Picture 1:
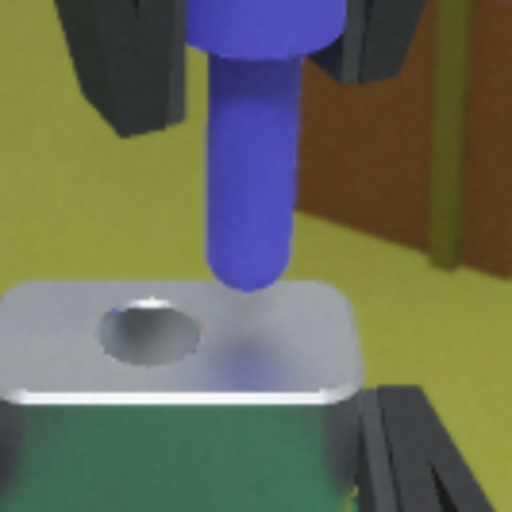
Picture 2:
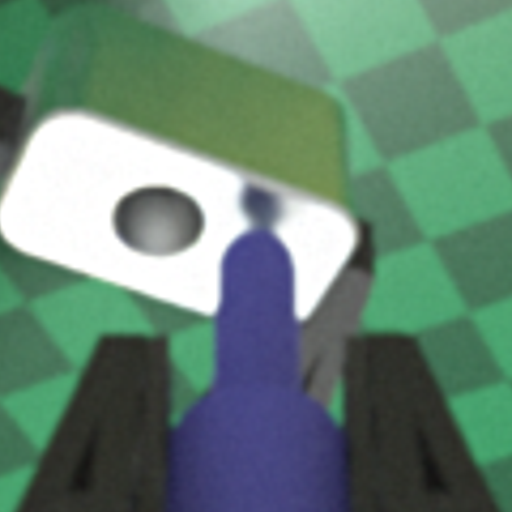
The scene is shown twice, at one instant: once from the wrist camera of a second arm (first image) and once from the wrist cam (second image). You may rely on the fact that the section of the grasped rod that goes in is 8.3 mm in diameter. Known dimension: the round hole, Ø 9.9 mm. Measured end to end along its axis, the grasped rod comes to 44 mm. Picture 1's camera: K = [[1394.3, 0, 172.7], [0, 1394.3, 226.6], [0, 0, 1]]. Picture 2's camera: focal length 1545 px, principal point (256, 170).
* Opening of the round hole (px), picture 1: (150, 331)
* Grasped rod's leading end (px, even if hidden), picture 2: (256, 243)
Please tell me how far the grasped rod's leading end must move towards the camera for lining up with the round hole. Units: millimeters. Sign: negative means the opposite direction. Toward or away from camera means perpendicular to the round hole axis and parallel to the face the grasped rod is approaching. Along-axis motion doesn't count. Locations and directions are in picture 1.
4.2
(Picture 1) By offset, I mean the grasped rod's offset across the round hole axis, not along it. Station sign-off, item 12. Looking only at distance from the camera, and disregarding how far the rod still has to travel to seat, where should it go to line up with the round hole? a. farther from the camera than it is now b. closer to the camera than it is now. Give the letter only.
b
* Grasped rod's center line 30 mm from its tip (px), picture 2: (257, 460)
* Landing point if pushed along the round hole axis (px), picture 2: (256, 225)
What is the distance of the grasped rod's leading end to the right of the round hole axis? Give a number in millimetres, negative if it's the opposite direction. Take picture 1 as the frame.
9.4
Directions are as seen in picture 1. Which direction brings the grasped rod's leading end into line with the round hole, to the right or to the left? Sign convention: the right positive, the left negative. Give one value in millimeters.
-9.4
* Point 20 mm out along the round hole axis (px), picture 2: (147, 354)
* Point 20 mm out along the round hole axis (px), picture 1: (148, 154)
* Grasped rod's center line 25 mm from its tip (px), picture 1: (254, 54)
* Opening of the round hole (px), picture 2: (158, 222)
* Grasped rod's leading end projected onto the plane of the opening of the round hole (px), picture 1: (245, 307)
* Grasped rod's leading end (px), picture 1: (246, 283)
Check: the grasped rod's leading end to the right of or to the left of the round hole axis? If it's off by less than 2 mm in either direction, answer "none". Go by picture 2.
Right
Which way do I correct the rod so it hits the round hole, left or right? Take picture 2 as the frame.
left
